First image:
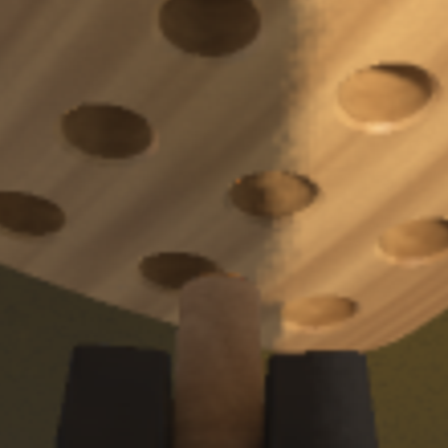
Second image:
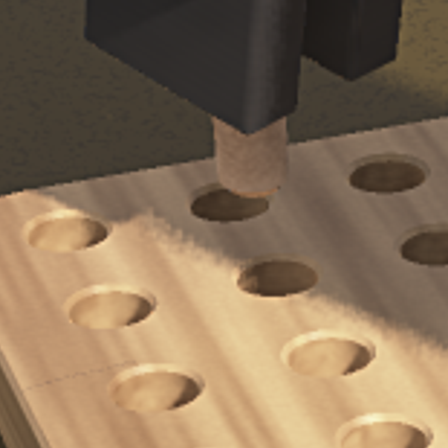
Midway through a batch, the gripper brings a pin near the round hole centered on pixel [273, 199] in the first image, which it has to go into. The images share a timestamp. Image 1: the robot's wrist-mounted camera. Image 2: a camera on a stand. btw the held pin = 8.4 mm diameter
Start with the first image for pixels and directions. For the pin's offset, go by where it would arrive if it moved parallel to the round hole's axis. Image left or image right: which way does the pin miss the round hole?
Image left
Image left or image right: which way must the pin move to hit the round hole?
Image right
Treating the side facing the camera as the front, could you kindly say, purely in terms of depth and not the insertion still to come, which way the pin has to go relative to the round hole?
Toward the front
